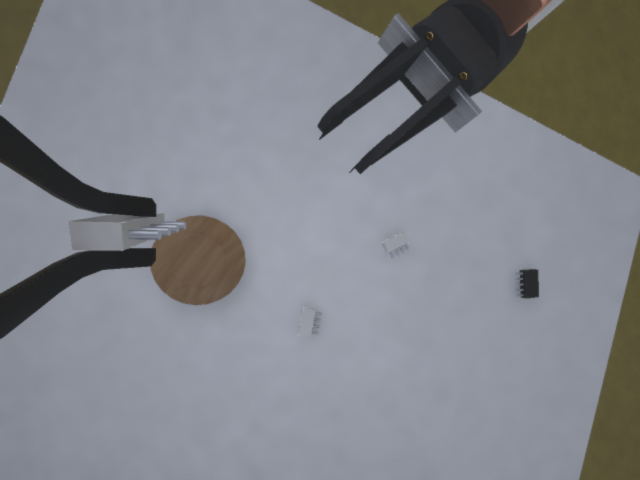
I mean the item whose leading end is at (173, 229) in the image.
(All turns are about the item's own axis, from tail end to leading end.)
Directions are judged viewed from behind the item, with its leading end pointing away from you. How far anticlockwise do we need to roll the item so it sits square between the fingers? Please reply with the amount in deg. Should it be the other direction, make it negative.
10
